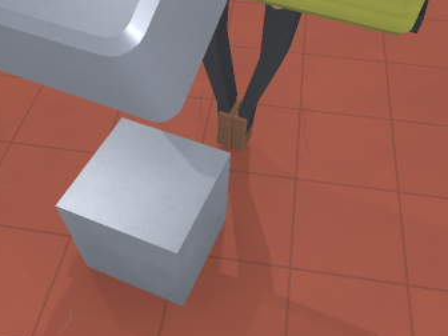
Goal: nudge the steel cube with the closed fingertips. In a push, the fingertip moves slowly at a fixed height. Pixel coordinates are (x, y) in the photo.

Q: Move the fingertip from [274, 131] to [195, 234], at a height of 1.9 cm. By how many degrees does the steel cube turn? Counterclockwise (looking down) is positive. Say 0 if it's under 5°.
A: -29
